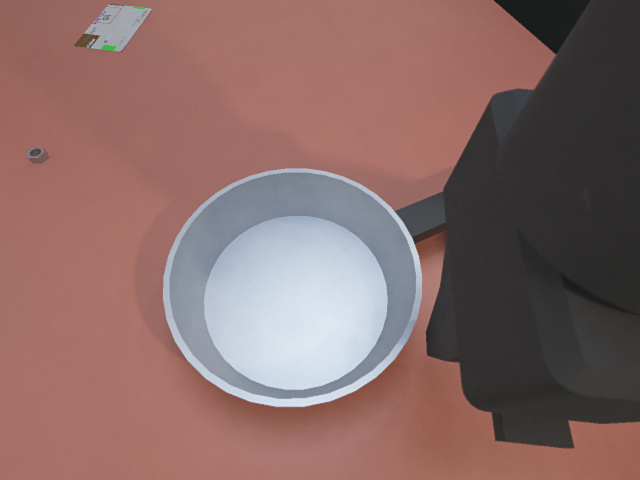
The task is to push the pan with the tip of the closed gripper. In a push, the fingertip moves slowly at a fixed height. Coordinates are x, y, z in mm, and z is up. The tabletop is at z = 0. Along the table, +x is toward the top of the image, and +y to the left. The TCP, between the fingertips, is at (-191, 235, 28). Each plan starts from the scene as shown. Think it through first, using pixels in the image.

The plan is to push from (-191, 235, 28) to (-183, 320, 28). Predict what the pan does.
Center of mass: (307, 280)
Path: (434, 345) to (288, 330)
Looking along the push, its line passes 38 mm left of the center of mass.
Pushing on the left turns it clockwise.
Answer: It slides, and turns clockwise by about 30° (seen from above).

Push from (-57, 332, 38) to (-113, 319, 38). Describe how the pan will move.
Center of mass: (307, 280)
Path: (280, 157) to (294, 221)
Looking along the push, its line passes 1 mm right of the center of mass.
That leaves almost no lever to turn it.
Answer: It slides along with almost no turn.
